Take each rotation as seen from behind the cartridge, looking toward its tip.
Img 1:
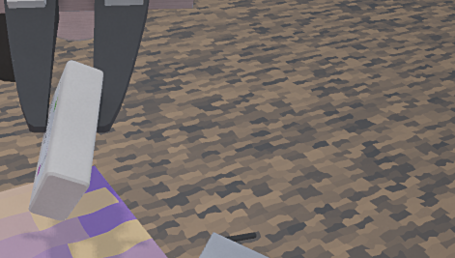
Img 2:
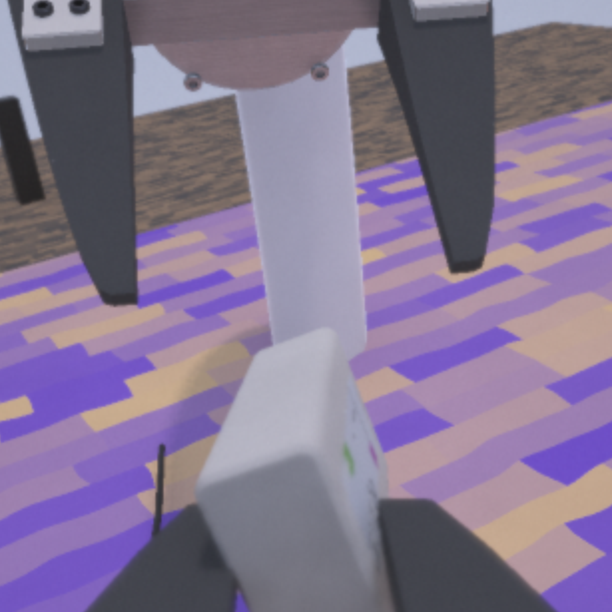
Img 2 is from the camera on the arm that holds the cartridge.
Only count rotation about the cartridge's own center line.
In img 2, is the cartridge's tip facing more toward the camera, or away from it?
Away
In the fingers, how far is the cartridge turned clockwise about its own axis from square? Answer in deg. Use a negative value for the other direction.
-21
